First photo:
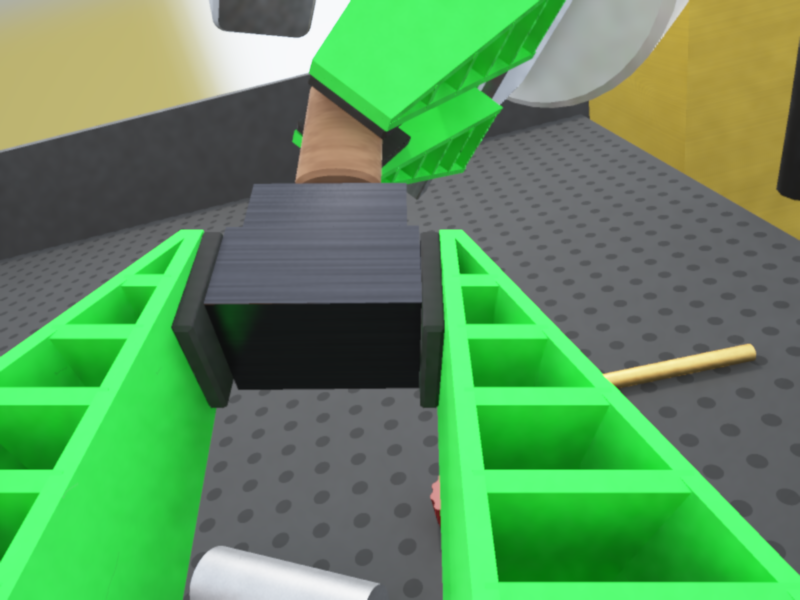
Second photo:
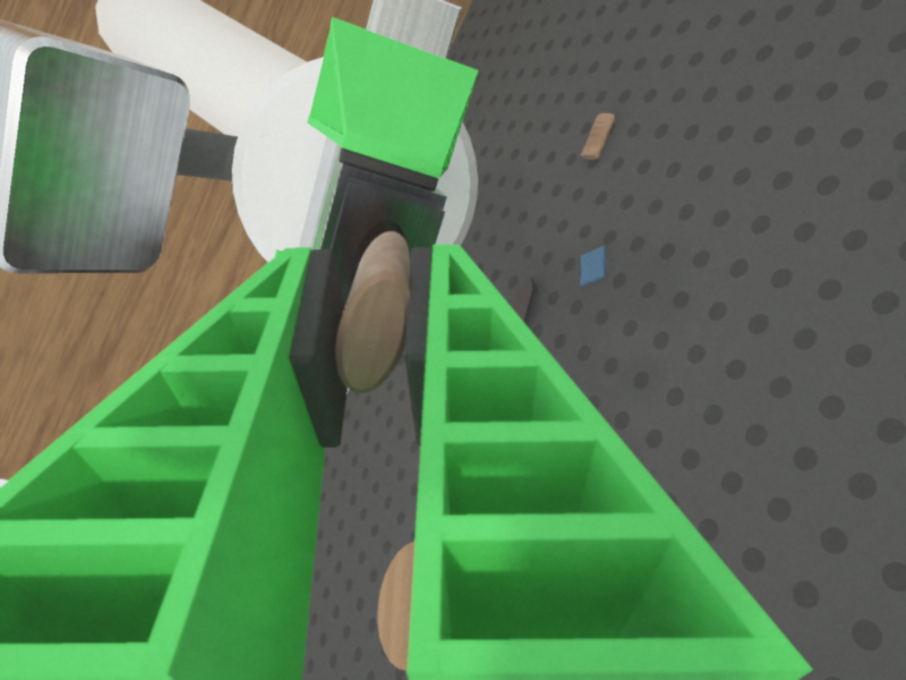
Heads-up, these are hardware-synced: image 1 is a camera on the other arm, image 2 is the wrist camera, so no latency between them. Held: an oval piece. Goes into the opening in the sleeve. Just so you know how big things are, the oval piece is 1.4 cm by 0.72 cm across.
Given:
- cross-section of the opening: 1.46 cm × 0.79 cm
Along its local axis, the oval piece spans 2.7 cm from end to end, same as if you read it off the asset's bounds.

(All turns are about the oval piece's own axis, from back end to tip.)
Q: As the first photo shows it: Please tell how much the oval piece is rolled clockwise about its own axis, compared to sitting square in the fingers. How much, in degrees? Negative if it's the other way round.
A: -18.9
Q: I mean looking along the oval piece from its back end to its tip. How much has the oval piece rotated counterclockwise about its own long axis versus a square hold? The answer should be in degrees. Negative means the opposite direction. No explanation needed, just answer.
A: -18.9
